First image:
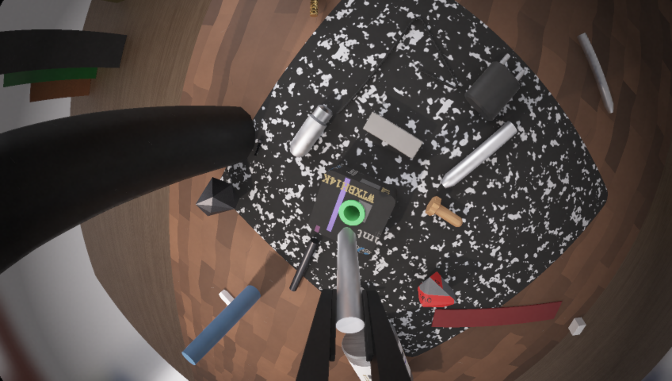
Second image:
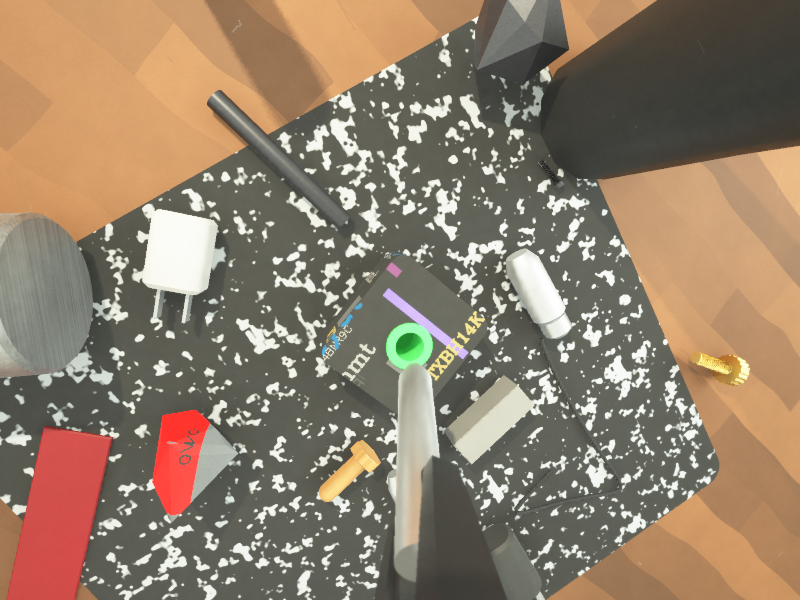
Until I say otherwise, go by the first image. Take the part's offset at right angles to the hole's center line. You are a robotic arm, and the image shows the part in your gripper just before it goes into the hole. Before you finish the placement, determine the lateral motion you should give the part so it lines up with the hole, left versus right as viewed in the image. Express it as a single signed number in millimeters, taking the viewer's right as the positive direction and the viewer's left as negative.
-3.3 mm
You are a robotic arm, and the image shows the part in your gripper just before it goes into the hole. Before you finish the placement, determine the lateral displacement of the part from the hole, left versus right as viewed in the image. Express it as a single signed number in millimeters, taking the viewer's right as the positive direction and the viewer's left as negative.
+3.3 mm
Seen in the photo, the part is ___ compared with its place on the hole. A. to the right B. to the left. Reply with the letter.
A
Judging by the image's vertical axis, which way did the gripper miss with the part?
Down
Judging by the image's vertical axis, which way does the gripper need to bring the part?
Up
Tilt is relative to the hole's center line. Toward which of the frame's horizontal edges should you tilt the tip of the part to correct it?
Toward the bottom edge
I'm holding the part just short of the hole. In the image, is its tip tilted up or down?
Up
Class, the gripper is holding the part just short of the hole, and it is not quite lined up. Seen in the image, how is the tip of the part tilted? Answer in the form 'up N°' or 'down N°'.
up 6°
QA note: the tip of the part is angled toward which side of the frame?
Left
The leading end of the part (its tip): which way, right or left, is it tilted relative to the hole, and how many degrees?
Left, 16°
